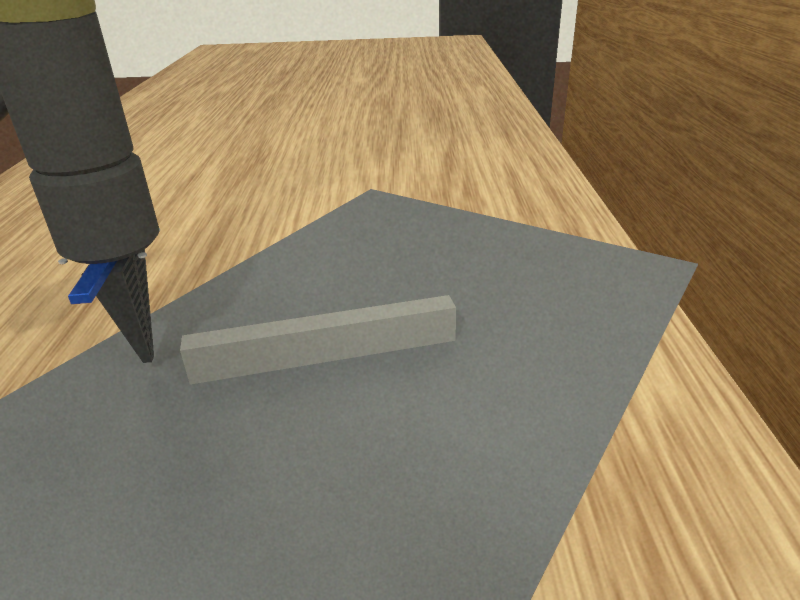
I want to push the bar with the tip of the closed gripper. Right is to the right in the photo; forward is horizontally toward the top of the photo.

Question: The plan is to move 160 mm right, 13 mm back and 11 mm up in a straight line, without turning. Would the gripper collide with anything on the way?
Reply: Yes.
